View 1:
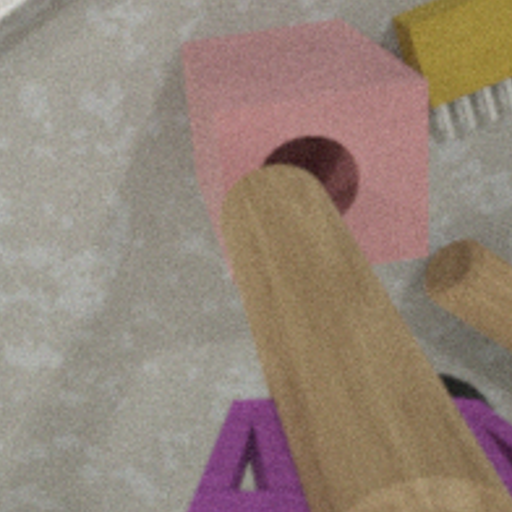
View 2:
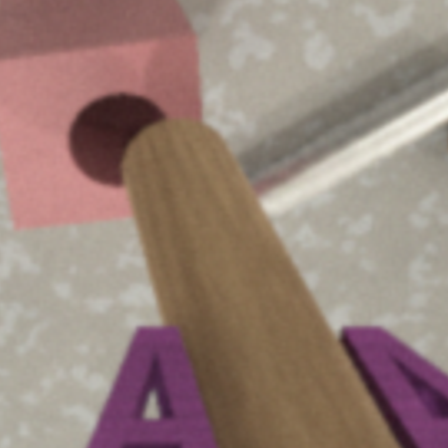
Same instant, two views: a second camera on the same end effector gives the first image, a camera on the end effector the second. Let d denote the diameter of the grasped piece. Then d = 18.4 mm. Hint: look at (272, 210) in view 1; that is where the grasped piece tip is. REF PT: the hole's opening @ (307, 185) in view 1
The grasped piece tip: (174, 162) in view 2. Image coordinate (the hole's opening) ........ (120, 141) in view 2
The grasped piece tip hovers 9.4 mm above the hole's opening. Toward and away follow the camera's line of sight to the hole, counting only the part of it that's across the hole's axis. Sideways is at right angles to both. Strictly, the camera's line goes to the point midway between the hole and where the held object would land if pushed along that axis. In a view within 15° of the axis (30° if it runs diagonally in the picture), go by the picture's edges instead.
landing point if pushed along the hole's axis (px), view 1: (261, 188)
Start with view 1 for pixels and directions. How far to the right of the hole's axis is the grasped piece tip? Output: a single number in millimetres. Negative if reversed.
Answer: -7.4
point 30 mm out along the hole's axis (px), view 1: (361, 267)
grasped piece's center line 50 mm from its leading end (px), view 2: (256, 362)
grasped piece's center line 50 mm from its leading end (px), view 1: (356, 403)
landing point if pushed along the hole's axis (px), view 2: (166, 139)
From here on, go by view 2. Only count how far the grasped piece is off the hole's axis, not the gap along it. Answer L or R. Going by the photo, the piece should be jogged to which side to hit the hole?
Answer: L
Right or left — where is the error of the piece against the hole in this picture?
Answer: Right
